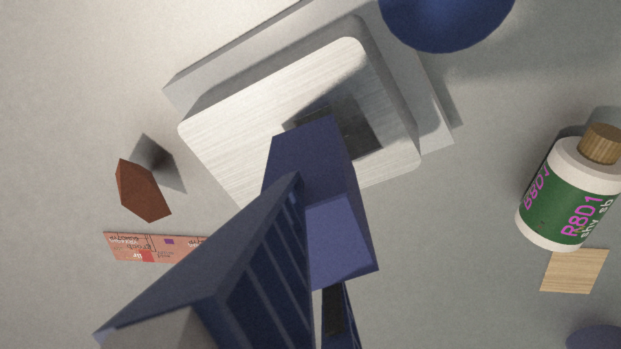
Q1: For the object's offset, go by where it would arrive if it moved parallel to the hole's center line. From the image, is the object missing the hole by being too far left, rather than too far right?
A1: Yes

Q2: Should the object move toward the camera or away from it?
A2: toward

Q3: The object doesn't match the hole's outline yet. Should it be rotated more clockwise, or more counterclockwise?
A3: It should be rotated more counterclockwise.

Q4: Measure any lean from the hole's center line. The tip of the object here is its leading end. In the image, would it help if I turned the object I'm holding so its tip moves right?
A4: Yes

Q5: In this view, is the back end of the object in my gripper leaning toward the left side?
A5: No

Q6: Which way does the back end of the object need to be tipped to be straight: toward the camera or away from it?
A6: The back end needs to be tipped away from the camera.

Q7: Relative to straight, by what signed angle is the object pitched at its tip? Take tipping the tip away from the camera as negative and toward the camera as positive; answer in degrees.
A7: -14°

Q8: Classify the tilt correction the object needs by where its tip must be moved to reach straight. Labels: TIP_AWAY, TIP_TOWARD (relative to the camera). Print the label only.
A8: TIP_TOWARD
